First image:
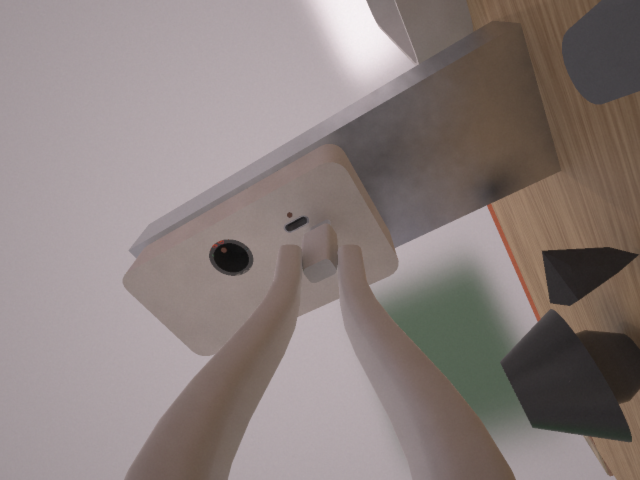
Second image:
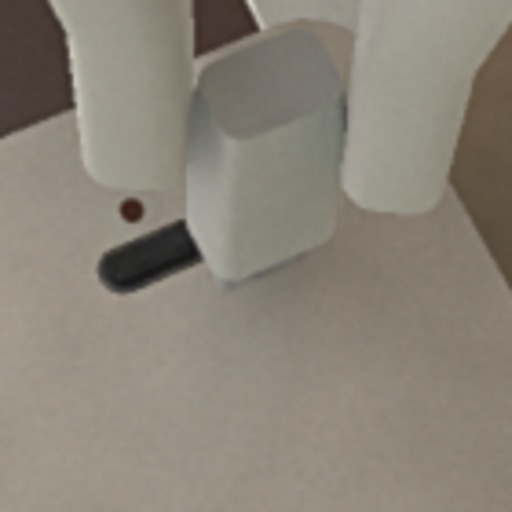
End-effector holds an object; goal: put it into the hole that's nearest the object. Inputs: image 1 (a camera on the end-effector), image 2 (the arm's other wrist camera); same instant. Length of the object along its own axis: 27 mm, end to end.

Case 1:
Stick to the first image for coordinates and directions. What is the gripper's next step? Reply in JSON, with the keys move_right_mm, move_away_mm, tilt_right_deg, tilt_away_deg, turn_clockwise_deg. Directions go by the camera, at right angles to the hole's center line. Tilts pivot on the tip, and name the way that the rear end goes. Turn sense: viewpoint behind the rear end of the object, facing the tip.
{"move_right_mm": -8.4, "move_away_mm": 0.3, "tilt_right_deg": 0, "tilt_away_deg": 0, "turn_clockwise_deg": 0}

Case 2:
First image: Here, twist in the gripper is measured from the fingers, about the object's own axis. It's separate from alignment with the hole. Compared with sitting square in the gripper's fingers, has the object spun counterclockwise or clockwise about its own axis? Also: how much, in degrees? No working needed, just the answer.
30° counterclockwise
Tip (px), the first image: (319, 226)
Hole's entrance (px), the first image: (296, 224)
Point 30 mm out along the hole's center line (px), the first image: (290, 274)
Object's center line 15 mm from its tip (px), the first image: (319, 248)
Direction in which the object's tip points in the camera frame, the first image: [0.00, -0.51, 0.86]
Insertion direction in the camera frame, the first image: [0.00, -0.52, 0.85]
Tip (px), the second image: (258, 264)
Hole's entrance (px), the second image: (155, 256)
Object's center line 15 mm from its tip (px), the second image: (264, 174)
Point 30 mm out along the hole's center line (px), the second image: (142, 55)
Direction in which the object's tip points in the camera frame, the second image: [-0.10, 0.23, 0.97]
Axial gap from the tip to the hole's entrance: 0.8 mm
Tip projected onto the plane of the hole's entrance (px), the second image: (258, 268)
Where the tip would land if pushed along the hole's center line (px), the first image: (319, 224)

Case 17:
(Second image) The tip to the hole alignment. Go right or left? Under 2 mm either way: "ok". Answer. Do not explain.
Left
